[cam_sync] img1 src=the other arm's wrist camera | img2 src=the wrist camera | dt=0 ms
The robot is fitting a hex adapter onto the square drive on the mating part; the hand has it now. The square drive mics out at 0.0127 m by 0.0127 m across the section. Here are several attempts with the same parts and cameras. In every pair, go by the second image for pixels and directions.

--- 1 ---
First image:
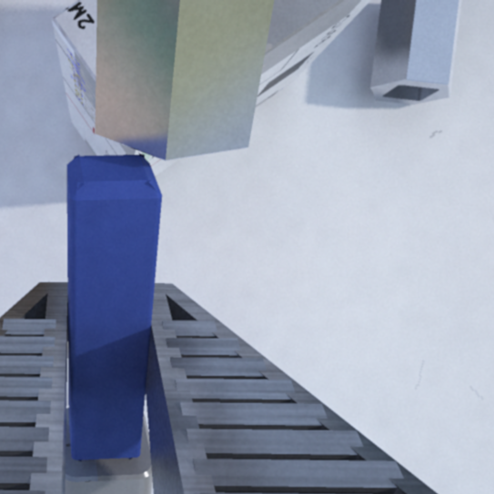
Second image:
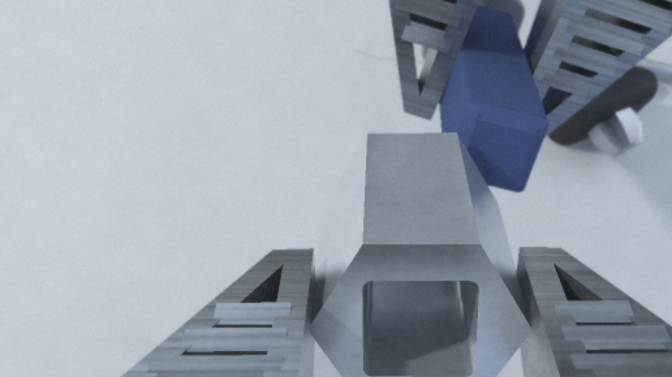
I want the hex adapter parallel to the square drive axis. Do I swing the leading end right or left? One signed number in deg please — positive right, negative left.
2
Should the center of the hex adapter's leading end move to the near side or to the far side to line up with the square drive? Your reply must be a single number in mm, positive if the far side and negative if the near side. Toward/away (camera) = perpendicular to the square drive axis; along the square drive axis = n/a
-5
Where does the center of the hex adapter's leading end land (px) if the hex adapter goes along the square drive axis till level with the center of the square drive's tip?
[410, 194]
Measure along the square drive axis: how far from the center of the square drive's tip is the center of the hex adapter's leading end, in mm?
3 mm

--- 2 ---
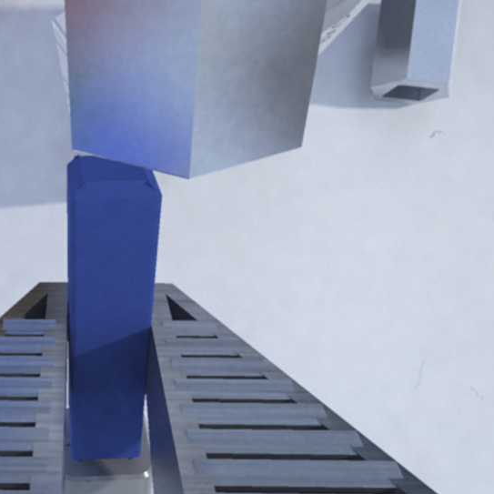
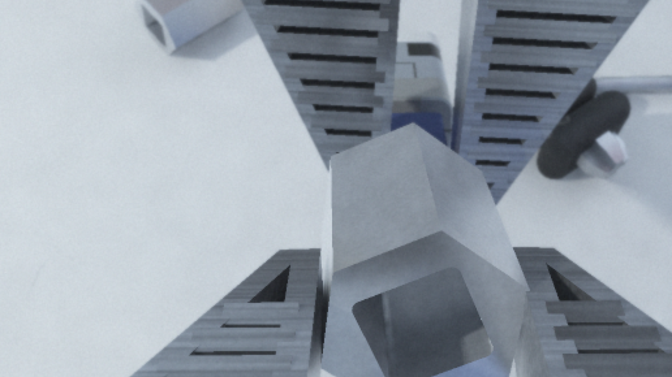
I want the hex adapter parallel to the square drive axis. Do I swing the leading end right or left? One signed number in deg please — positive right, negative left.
3
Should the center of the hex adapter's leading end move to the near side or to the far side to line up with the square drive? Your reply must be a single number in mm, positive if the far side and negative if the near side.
19
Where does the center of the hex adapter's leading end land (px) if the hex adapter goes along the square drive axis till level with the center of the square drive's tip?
[398, 166]
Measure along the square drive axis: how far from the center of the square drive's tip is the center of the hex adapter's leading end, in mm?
13 mm
